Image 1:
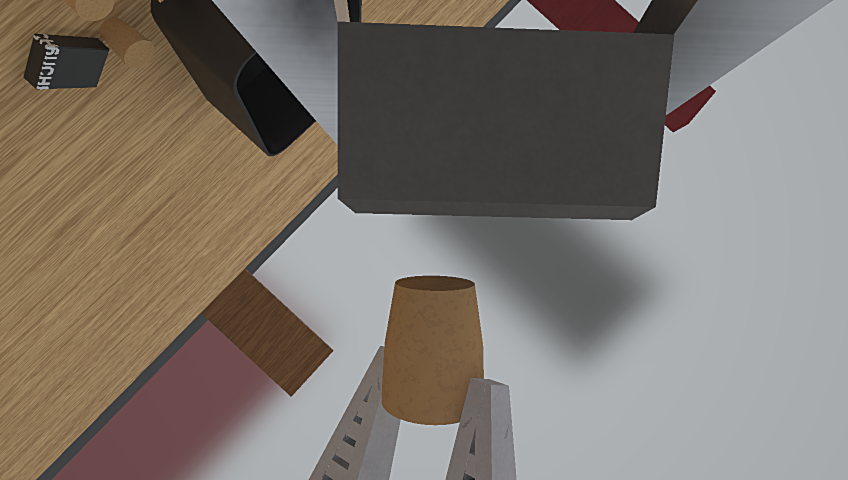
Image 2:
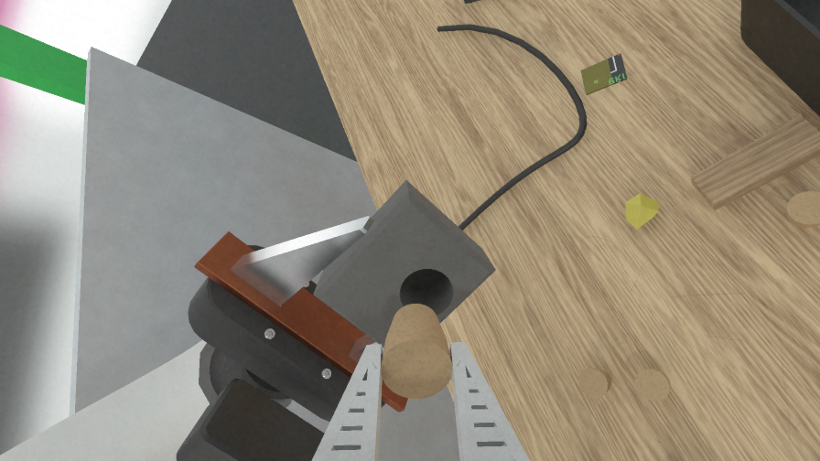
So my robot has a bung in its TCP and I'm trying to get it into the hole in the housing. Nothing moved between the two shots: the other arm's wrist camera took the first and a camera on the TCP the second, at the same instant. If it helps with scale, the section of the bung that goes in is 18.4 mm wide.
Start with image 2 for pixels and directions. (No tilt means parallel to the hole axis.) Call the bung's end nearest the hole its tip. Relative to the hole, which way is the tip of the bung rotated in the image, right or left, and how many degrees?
Right, 3.0 degrees
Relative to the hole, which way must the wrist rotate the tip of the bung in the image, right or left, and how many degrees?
Left, 3.0 degrees
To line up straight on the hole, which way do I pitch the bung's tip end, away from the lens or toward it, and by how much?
Away from the lens, 1.6°
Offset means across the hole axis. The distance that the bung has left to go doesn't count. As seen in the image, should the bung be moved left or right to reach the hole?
Right
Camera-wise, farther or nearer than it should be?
Farther
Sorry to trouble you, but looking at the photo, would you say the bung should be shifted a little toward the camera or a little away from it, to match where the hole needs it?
toward
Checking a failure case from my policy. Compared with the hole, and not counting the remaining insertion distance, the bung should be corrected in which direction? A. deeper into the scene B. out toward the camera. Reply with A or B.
B
